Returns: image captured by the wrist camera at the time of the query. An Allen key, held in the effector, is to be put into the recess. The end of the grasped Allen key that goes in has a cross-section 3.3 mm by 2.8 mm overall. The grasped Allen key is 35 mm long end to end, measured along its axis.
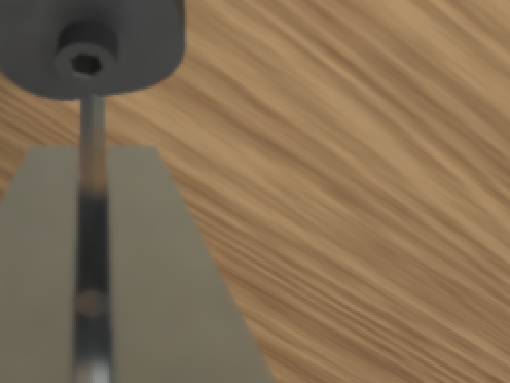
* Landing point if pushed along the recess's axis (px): (97, 65)
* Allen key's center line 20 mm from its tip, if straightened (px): (75, 256)
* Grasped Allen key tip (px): (92, 104)
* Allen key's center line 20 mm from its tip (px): (92, 215)
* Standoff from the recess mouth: 6.5 mm
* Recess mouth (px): (85, 65)
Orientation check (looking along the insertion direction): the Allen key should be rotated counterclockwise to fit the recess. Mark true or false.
True
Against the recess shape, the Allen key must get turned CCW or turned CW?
CCW
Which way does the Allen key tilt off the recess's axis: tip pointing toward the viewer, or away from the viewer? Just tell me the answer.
Away
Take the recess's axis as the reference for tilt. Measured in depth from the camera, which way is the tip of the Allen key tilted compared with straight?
Away from the camera
